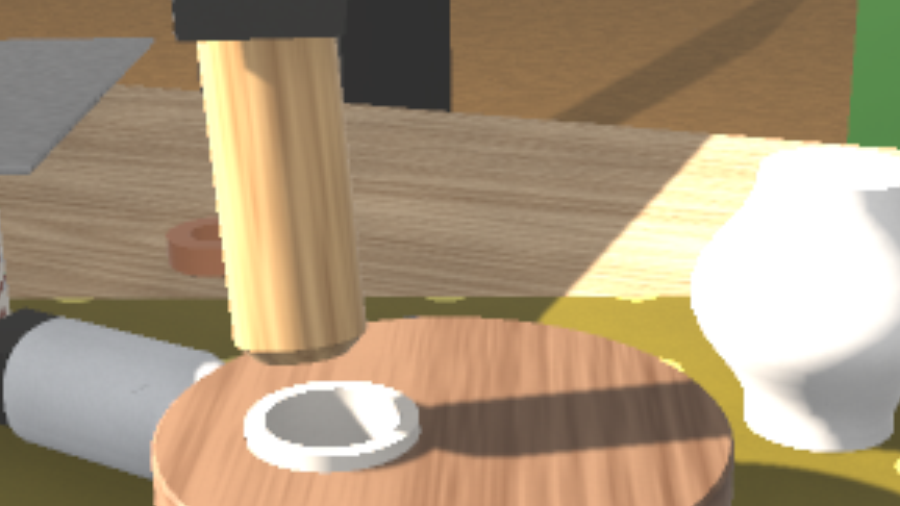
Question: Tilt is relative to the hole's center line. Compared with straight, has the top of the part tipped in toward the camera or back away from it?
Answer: It has tipped 10 degrees back away from the camera.

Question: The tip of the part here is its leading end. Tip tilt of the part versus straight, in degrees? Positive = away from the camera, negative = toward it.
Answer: -10°

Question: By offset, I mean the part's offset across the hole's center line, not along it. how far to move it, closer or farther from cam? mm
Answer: farther, 1.2 mm

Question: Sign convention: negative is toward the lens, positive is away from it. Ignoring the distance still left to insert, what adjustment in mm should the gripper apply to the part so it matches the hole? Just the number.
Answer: 1.2

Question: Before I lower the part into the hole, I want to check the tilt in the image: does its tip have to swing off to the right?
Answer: No

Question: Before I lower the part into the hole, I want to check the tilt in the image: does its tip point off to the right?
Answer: Yes

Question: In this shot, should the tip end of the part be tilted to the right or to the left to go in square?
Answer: It should be tilted to the left.

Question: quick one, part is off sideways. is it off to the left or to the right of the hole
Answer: to the left

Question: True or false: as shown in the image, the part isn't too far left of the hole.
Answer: False
